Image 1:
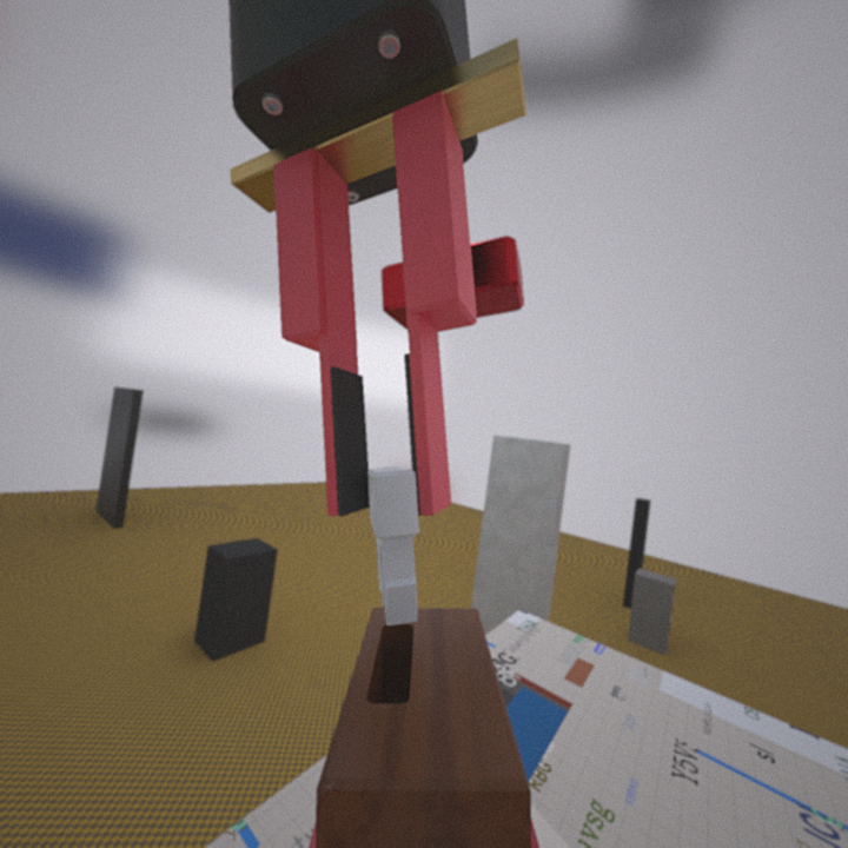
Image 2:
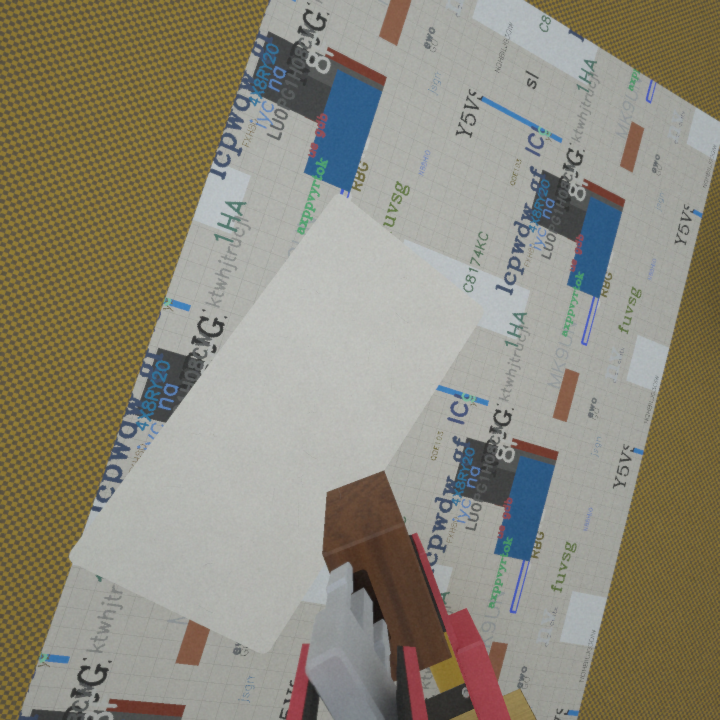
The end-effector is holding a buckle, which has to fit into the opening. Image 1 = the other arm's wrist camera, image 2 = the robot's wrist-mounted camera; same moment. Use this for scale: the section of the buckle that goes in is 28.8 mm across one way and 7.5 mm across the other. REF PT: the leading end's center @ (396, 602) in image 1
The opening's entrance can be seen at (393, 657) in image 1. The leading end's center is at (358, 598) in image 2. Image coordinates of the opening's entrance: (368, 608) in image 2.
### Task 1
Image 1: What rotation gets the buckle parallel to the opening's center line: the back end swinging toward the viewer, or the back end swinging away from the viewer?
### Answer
toward
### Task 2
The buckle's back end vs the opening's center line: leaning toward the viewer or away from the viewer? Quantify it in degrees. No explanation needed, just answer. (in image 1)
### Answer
3° away
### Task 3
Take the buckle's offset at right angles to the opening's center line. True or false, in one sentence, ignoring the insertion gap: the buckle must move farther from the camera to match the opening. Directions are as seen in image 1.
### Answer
False, it must not move farther from the camera.
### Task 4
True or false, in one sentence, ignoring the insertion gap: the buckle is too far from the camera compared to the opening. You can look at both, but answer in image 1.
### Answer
True, it is too far from the camera.
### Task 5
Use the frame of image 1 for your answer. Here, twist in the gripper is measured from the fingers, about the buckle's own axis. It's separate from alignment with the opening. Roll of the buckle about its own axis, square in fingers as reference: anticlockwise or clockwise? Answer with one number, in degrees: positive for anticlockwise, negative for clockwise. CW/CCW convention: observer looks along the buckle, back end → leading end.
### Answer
+32
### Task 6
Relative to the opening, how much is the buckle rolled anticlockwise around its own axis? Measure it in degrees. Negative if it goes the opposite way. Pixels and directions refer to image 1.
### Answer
+11
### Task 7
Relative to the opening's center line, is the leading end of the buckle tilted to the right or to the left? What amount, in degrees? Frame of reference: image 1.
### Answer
4° right
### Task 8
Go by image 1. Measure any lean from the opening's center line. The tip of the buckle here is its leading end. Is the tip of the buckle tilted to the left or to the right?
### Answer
The tip is tilted to the right.
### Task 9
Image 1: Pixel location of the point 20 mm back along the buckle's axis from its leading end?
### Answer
(391, 526)
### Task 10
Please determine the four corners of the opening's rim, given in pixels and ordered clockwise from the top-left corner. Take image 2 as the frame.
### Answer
(343, 576), (365, 567), (392, 640), (370, 649)
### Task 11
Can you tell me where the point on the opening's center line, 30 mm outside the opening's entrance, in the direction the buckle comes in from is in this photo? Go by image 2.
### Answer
(378, 699)
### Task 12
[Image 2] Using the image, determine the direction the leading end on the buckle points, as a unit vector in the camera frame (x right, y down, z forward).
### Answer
[0.01, -0.02, 1.00]
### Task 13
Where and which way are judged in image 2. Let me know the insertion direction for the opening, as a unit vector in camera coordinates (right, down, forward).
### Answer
[-0.07, -0.04, 1.00]
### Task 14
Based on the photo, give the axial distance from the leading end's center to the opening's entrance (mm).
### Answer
7.8
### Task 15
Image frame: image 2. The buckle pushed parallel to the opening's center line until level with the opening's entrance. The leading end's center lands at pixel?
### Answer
(357, 581)
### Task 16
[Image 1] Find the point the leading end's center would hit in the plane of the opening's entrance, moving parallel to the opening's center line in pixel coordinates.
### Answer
(396, 631)
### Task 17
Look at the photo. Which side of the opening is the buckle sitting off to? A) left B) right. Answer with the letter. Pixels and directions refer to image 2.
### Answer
A
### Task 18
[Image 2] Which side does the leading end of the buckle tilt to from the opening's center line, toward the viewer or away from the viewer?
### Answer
away
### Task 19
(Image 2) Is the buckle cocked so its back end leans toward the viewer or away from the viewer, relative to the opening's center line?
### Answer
toward
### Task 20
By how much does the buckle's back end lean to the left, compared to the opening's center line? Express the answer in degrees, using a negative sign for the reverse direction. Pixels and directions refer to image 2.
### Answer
+5
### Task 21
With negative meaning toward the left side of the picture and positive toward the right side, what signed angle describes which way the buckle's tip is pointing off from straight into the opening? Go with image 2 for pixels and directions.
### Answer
+5°
